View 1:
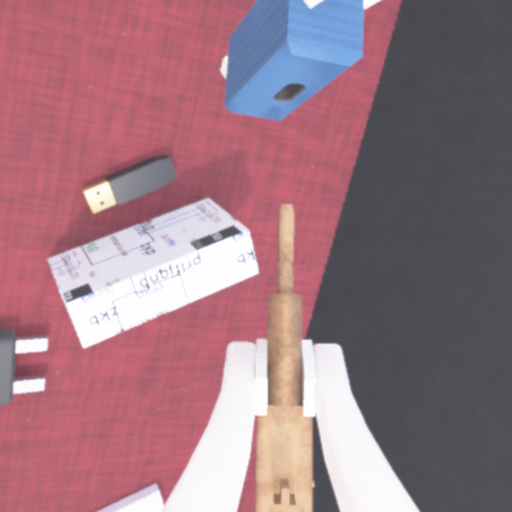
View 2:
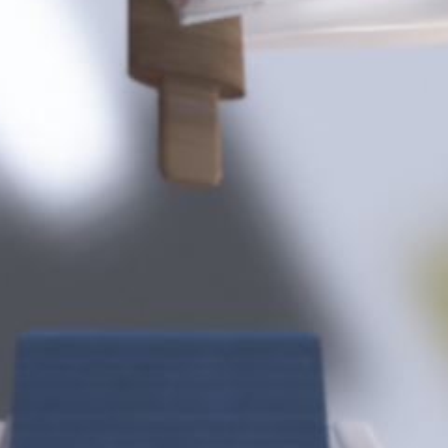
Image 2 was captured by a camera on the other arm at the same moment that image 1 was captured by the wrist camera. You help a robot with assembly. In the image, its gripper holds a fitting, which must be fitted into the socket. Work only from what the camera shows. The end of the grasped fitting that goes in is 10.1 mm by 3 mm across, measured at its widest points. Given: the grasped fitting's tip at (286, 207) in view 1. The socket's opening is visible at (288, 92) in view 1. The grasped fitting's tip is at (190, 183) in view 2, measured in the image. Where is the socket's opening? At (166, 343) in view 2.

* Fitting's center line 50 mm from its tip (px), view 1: (283, 467)
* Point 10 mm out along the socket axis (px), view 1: (286, 137)
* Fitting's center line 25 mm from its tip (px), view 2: (186, 46)
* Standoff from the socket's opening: 26.0 mm
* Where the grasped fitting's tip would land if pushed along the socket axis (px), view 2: (193, 345)
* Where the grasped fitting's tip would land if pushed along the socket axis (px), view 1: (292, 86)

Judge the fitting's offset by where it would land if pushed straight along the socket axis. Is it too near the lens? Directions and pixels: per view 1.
Yes

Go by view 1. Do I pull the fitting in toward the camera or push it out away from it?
Push it out away from the camera, 3.8 mm.

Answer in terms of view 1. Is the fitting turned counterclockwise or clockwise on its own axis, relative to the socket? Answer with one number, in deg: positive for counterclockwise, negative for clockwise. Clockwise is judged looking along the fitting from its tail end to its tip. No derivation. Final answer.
+20

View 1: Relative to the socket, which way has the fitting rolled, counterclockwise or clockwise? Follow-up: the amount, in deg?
Counterclockwise, 20°

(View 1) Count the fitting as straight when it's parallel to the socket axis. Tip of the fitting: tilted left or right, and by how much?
Left by 2°

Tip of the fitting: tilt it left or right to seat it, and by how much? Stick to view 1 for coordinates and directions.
Right by 2°

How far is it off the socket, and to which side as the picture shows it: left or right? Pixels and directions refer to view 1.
0.6 mm to the right

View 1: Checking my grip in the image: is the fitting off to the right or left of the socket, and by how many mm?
Right, 0.6 mm

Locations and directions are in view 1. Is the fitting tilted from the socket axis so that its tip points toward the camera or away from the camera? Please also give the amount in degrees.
Toward, 1°
